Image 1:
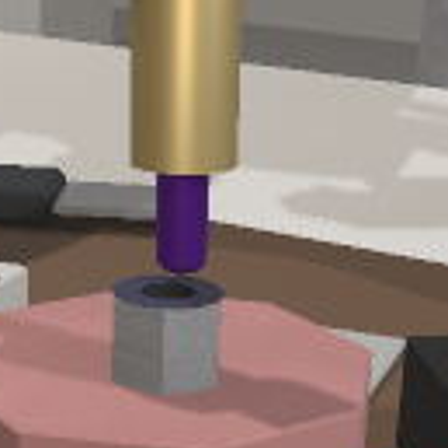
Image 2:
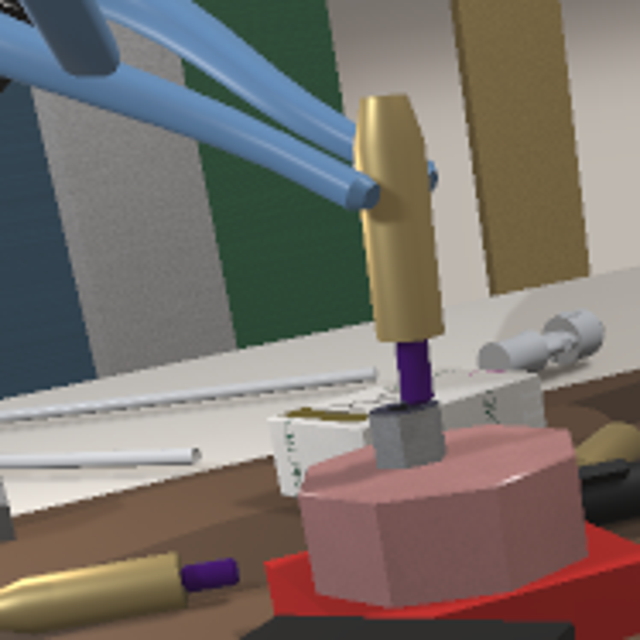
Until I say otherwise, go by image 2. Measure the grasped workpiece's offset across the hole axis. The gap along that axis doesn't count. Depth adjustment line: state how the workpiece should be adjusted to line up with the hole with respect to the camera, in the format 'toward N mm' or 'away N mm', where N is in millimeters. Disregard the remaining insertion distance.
away 3.7 mm
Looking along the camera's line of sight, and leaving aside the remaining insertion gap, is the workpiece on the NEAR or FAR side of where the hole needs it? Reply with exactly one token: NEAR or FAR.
NEAR
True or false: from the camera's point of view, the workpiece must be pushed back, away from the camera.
True
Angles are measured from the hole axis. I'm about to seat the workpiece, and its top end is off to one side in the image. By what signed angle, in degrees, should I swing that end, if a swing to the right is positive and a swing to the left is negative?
-2°
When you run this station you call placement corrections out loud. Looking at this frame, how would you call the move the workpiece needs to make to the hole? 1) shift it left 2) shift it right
1
